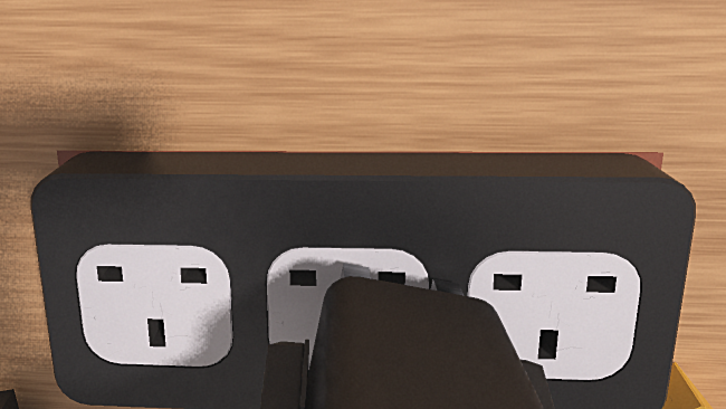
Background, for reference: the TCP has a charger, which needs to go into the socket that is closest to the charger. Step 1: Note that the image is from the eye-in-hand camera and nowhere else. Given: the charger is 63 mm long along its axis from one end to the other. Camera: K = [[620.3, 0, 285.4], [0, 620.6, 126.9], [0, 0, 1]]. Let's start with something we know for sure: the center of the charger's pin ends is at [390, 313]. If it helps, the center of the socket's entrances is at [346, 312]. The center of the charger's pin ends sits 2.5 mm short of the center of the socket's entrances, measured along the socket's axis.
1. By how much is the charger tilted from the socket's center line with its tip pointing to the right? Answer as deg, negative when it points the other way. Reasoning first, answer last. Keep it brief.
Tip at [390, 313]
30 mm back along its center line: [406, 395]
If it were straight, that would be at [402, 395]
The difference has a component of 4.0 px to the right
At about 5.04 px/mm, that's 4.0 / 5.04 = 0.8 mm
Its rear end leans asin(0.8 / 30) = 2° that way, so its tip points to the left
Final answer: -2
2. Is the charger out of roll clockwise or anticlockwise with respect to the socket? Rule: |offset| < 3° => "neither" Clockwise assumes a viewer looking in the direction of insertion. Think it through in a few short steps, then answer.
Across its tip, its midline runs from [334, 303] to [447, 323]
Matched to the socket, that would run from [333, 312] to [448, 314]
So it's rolled about 11° clockwise
Final answer: Clockwise
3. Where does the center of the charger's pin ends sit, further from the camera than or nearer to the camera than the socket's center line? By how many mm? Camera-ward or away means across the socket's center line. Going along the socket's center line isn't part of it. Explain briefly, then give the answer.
Tip at [390, 313], socket at [346, 312]
Gap along the axis ≈ 2.5 mm
Pushed straight in, it lands at [390, 307]
Its miss has a component of 2.9 px nearer to the camera
Scale that way ≈ 3.53 px/mm
Offset = 2.9 / 3.53 = 0.8 mm
Final answer: Nearer, 0.8 mm
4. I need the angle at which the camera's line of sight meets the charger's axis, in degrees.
32°
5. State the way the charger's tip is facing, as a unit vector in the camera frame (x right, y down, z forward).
[0.06, -0.26, 0.96]
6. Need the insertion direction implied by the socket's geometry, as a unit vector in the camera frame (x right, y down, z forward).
[0.09, -0.26, 0.96]
